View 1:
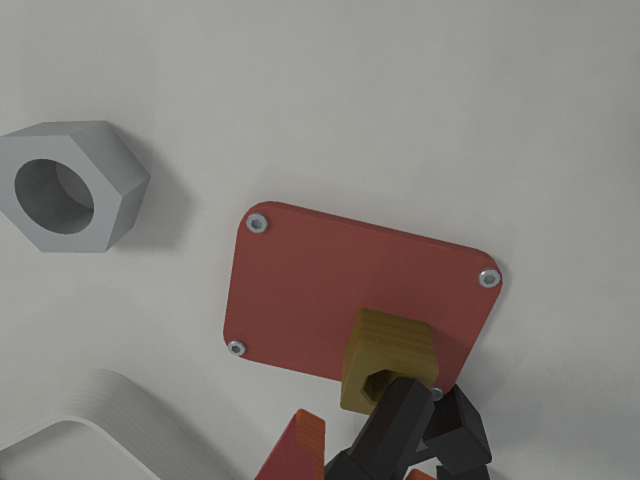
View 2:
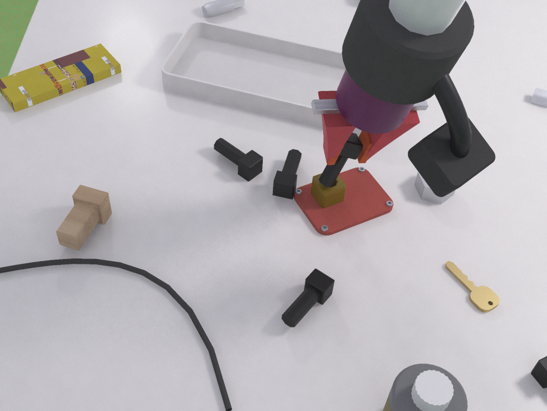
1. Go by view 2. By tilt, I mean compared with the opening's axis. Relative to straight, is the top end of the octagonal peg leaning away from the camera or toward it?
It leans 17.0 degrees away from the camera.

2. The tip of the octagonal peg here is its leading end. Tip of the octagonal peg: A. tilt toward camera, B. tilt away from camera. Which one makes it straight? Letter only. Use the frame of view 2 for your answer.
B

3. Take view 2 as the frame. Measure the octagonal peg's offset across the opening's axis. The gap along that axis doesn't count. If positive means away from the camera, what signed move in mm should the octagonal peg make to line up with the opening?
+5.2 mm

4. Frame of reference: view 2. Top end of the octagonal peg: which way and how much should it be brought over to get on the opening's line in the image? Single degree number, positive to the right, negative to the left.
-18.2°

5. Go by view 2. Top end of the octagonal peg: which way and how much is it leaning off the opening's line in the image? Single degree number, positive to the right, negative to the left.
18.2°

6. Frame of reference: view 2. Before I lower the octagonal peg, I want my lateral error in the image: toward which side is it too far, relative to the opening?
The left.

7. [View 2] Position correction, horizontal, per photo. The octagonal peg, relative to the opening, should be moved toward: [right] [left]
Right

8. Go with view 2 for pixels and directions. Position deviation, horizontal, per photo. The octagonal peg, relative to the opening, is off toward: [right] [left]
Left
